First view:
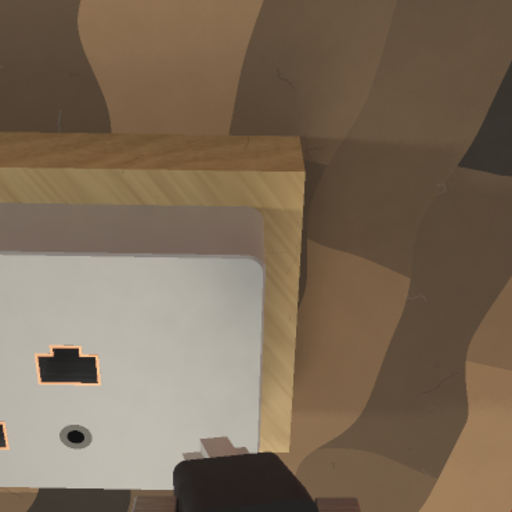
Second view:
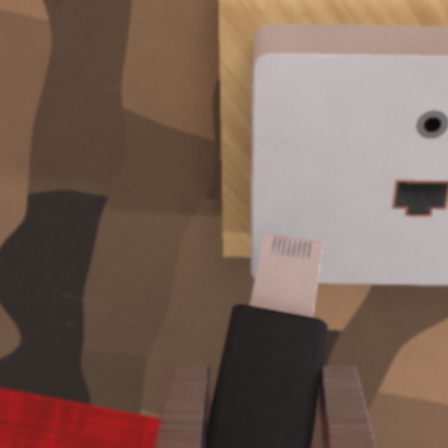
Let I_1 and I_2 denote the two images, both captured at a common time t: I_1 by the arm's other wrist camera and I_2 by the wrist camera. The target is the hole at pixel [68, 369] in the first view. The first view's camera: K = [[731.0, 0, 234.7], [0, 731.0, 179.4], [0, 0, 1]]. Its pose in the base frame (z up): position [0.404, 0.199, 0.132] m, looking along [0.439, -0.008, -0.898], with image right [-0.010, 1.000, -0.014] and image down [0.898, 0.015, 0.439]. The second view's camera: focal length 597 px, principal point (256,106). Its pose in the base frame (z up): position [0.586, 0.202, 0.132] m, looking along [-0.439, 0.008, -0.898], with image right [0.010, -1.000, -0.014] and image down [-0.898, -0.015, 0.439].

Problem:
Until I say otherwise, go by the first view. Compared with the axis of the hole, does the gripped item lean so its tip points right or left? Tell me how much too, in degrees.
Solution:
left, 5°
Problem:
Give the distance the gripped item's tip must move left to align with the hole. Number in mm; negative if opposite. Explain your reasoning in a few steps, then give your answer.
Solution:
Tip at (214,468), hole at (68,369)
Gap along the axis ≈ 22.3 mm
Pushed straight in, it lands at (218,383)
Its miss has a component of 150.9 px right
Scale that way ≈ 4.82 px/mm
Offset = 150.9 / 4.82 = 31.3 mm
=> +31.3
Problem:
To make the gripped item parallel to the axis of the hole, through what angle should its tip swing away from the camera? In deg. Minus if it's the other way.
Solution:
-33
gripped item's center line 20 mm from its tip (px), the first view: (233,505)
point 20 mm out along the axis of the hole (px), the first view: (44,443)
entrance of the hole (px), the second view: (421,194)
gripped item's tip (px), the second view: (293,242)
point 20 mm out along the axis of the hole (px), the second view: (444,250)
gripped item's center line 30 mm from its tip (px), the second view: (265,405)
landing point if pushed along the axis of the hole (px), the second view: (289,181)
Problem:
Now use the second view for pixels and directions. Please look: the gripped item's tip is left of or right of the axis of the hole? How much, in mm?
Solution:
left, 29.2 mm
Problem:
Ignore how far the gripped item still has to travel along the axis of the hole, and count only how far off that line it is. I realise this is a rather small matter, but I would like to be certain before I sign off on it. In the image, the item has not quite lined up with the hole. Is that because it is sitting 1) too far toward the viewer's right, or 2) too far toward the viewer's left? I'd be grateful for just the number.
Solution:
2
